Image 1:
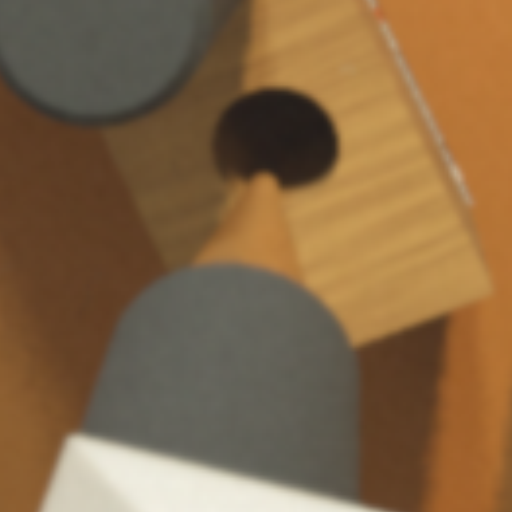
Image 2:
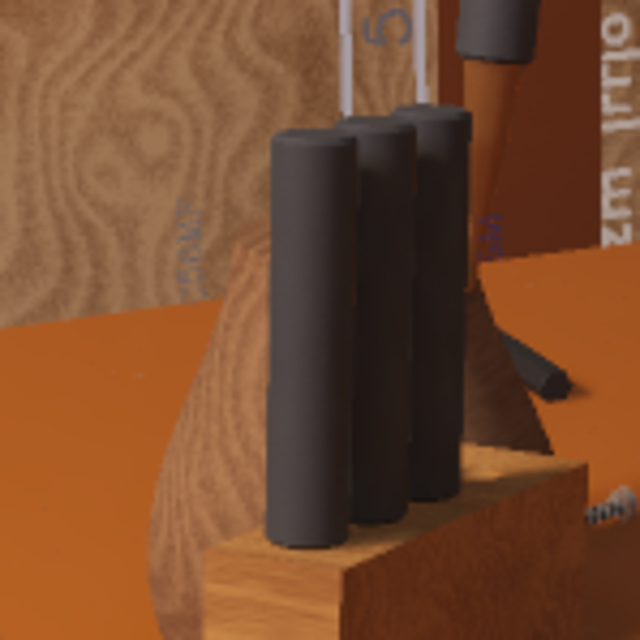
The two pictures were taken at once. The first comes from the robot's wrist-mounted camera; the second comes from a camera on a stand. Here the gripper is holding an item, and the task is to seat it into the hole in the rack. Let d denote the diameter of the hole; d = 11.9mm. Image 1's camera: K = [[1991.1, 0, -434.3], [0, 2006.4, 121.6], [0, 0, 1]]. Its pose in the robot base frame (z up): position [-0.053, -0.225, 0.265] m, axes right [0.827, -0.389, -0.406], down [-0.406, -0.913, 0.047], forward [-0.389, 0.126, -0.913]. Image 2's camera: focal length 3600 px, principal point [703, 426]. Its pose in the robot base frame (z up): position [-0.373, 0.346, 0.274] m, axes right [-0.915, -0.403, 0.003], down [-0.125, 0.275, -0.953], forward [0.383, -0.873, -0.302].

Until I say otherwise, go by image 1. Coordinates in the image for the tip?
[263, 188]

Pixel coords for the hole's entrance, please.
[275, 146]

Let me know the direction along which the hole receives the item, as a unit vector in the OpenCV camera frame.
[0.37, -0.14, 0.92]

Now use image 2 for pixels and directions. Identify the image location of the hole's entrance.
[473, 472]

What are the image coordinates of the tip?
[469, 290]

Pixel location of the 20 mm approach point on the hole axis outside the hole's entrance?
[476, 369]

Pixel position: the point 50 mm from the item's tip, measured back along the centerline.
[498, 24]

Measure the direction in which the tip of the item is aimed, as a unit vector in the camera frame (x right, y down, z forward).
[-0.12, 0.98, 0.15]

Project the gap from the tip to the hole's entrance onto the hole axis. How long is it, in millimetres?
35 mm

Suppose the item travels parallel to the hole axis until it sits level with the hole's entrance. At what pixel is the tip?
[464, 473]

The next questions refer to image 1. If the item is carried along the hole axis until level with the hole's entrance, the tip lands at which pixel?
[279, 127]

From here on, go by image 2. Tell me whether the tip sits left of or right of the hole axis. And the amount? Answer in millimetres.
left, 2 mm

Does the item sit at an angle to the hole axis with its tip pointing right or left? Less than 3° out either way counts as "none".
left

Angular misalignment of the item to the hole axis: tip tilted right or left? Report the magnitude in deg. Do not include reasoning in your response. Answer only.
left, 4°

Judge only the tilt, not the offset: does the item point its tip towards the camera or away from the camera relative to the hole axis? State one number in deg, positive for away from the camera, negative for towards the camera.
-3

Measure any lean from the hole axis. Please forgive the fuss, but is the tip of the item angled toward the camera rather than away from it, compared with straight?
Yes

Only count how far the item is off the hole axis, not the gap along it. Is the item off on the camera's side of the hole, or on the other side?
the camera's side

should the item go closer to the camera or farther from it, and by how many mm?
farther from the camera, 1 mm
